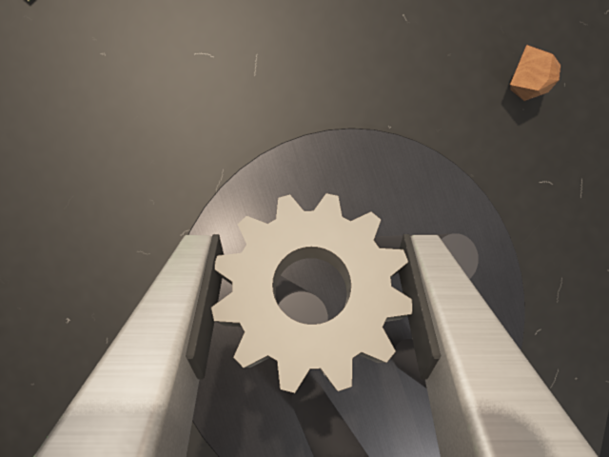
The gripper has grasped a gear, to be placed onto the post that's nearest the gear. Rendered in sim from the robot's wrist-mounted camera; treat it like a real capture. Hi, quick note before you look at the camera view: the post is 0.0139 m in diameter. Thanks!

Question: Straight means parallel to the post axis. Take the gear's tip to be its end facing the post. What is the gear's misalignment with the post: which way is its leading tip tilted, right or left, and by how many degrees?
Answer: Right, 11 degrees
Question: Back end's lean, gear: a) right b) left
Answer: b
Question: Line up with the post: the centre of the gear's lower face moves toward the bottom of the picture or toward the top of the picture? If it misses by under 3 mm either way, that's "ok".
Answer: Down
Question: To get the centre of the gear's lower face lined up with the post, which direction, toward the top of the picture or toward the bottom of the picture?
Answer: Down
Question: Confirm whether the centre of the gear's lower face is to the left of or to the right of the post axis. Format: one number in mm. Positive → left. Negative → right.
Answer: -1
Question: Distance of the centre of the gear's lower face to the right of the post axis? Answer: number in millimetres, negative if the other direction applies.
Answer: 1
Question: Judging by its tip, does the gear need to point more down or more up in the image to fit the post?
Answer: up
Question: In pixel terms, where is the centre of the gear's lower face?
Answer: [311, 292]
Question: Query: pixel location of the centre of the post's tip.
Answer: [301, 319]
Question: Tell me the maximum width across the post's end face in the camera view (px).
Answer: 57 px
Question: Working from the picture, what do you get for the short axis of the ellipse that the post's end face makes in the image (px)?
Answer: 53 px
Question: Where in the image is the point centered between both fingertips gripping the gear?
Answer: [311, 247]
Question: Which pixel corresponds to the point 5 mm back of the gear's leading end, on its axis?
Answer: [311, 288]
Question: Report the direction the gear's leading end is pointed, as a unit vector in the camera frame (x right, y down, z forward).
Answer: [0.00, 0.35, 0.94]
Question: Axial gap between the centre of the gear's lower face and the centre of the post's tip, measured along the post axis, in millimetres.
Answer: 9 mm
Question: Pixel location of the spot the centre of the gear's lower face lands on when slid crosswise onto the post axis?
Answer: [308, 327]
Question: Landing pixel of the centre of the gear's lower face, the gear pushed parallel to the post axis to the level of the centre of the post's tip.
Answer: [303, 288]
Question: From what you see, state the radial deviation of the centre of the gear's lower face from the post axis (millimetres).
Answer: 8 mm
